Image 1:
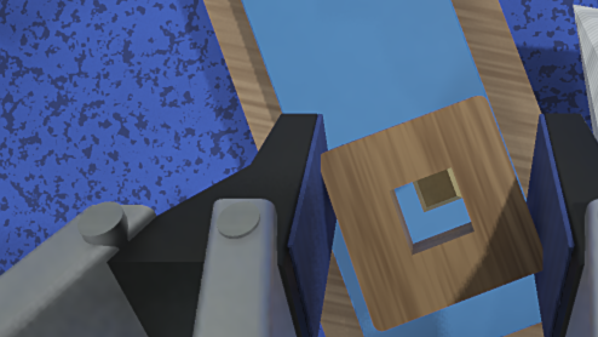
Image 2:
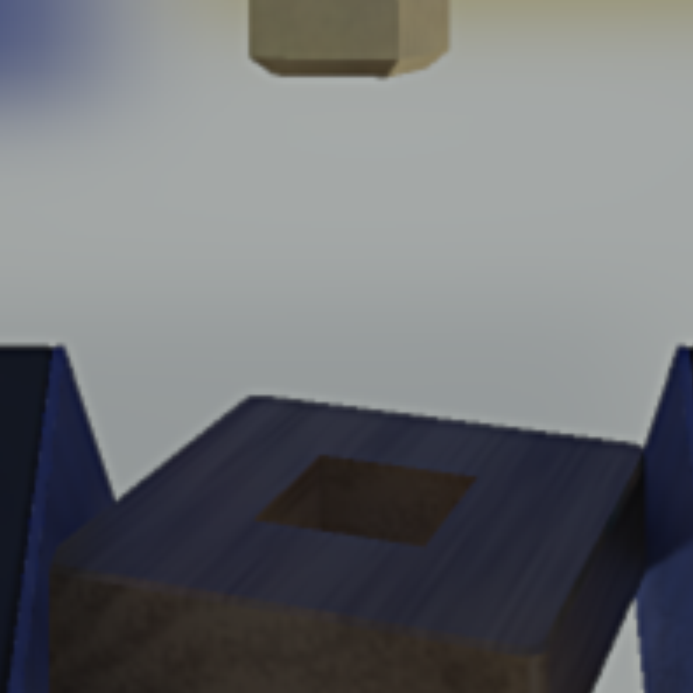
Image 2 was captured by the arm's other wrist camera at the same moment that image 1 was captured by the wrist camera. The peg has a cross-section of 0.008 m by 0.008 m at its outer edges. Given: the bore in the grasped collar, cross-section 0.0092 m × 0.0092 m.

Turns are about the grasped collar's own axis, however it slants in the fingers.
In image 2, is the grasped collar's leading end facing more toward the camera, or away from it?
toward
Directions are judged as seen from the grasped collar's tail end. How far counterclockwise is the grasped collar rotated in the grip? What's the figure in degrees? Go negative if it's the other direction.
20
